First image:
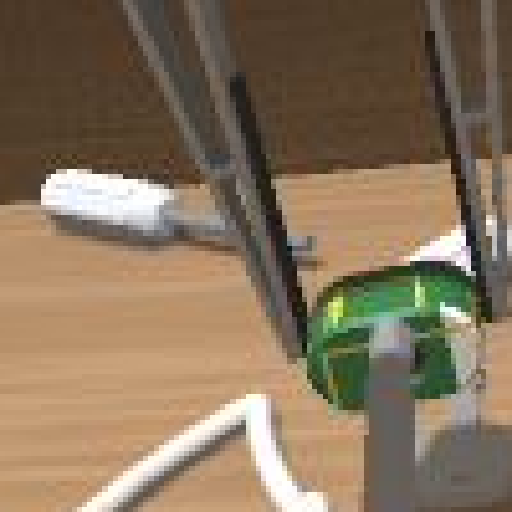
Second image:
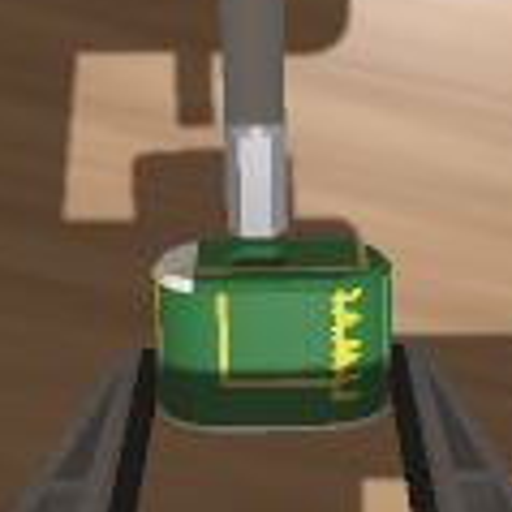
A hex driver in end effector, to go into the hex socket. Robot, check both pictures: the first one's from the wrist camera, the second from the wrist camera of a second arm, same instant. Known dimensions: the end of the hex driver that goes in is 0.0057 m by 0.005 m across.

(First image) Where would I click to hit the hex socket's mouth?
(404, 363)
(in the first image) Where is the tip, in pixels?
(391, 331)
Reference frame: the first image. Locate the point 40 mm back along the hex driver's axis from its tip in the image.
(388, 495)
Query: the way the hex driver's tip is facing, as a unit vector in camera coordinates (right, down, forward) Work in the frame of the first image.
[0.00, -0.58, 0.82]
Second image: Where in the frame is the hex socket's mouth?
(259, 257)
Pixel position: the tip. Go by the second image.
(257, 232)
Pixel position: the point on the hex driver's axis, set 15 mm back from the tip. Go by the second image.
(253, 79)
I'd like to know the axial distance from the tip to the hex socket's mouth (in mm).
5.4 mm
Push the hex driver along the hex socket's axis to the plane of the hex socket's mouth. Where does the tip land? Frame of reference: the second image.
(258, 284)
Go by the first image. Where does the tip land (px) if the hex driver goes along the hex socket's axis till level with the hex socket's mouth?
(391, 313)
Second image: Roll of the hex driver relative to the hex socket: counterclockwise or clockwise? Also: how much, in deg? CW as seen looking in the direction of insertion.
Can't tell exactly from this view: probably between 9° clockwise and 24° counterclockwise. I'd look again from closer, or from another side.
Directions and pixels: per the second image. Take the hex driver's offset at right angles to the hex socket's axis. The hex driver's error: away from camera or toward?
Toward the camera.
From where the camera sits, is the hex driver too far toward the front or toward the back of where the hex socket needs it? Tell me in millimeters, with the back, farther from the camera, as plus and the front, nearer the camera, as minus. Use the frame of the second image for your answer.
-7.7 mm
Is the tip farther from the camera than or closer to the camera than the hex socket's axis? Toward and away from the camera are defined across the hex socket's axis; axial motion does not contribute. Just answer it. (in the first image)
Closer
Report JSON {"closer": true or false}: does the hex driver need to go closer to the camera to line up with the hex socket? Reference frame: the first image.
{"closer": false}
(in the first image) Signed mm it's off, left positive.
1.9 mm
